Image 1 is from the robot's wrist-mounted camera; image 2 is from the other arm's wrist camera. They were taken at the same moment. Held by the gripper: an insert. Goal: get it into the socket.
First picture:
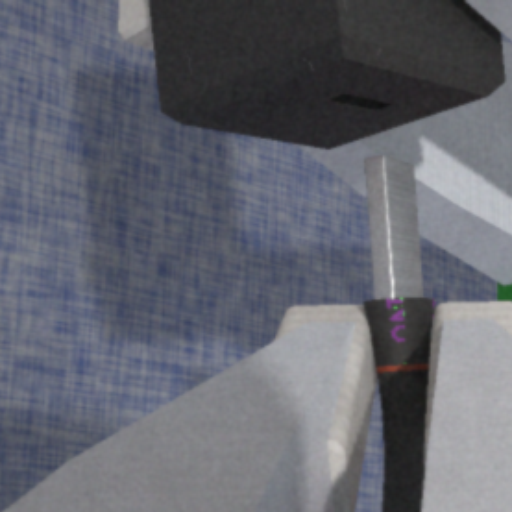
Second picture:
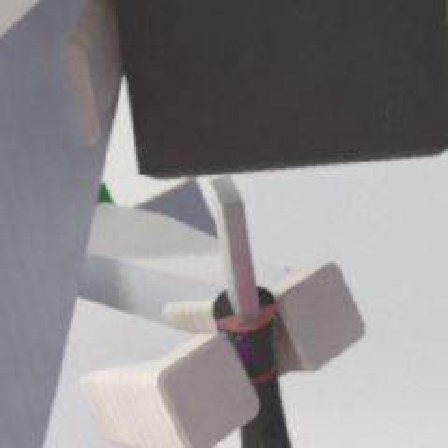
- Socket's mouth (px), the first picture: [360, 103]
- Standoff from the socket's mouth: 7.0 mm
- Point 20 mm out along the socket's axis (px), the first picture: [380, 302]

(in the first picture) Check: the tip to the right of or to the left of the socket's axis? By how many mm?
Right, 2.3 mm

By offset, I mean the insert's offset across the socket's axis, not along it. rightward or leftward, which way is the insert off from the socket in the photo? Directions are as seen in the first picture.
rightward

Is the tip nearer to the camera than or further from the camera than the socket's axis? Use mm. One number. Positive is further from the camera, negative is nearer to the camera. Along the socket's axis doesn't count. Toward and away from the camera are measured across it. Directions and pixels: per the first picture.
-4.5

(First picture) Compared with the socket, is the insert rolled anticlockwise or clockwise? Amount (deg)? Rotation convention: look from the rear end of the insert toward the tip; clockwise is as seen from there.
Clockwise, 15.9°
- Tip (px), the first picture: [389, 161]
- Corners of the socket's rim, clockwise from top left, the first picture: [325, 101], [344, 94], [394, 105], [375, 112]
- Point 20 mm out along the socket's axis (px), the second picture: [284, 307]
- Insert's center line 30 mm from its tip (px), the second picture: [265, 439]
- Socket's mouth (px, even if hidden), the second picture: [267, 127]

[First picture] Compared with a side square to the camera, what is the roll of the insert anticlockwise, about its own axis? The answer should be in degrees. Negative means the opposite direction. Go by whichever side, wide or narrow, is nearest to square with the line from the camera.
28.3

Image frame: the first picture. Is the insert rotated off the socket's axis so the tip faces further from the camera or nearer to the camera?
Nearer

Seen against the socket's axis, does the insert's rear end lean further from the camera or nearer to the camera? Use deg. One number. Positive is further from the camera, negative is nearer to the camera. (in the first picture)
1.6
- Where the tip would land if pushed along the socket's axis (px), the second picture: [218, 124]

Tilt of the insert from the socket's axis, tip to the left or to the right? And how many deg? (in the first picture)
Right, 1.6°

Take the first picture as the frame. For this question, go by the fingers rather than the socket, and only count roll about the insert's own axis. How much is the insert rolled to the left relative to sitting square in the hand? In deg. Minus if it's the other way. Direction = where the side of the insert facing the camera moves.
24.5
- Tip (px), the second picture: [225, 189]
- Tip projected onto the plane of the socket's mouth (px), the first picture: [382, 88]
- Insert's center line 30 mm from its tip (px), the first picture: [411, 468]

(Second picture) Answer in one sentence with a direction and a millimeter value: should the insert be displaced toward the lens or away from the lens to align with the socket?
It should be displaced 2.1 mm toward the lens.

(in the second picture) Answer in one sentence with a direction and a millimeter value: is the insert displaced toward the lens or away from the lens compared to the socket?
It is displaced 2.1 mm away from the lens.
